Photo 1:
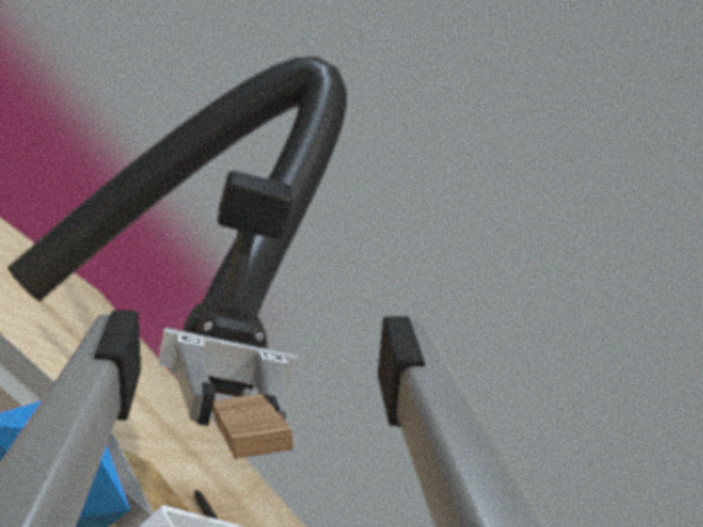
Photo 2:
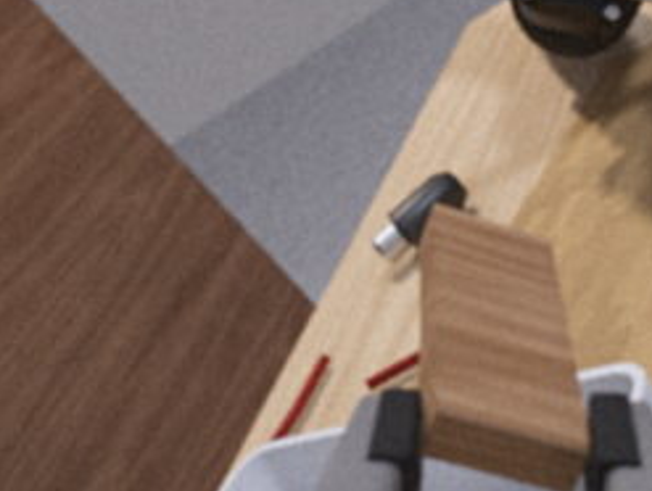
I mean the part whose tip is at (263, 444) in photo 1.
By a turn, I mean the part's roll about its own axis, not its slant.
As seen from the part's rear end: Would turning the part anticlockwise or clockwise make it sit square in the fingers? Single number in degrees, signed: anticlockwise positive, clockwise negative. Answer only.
19.2
